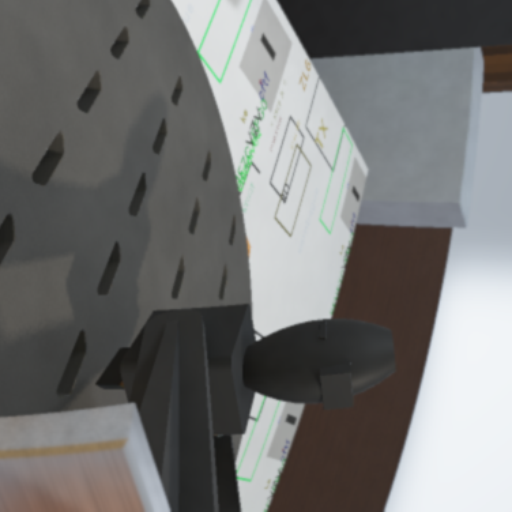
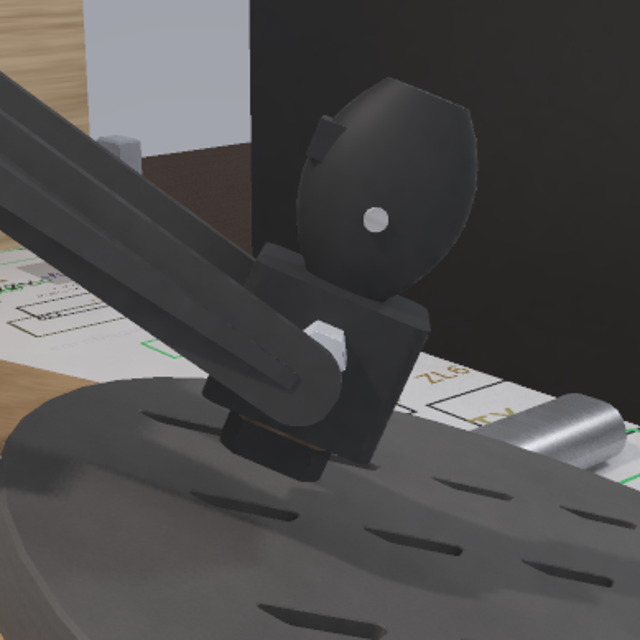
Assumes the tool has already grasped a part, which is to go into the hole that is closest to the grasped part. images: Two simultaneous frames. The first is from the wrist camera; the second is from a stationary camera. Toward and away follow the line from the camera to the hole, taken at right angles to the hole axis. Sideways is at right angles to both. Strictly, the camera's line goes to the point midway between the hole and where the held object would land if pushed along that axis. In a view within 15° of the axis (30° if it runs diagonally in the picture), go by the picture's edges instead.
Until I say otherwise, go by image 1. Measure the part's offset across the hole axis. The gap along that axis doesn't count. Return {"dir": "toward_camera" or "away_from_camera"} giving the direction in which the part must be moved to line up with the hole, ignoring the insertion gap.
{"dir": "toward_camera"}
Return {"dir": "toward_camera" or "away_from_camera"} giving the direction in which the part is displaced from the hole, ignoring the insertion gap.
{"dir": "away_from_camera"}
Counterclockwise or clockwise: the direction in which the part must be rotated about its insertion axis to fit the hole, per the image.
counterclockwise
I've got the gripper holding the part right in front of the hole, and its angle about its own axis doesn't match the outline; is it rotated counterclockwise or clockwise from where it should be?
It's rotated 23° clockwise from where it should be.
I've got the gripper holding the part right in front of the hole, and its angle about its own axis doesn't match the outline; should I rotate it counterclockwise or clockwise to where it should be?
Rotate it 23° counterclockwise.
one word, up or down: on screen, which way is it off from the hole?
down
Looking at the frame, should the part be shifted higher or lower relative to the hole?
Higher
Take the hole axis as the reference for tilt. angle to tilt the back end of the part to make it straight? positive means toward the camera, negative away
+5°
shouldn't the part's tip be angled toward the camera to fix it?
no
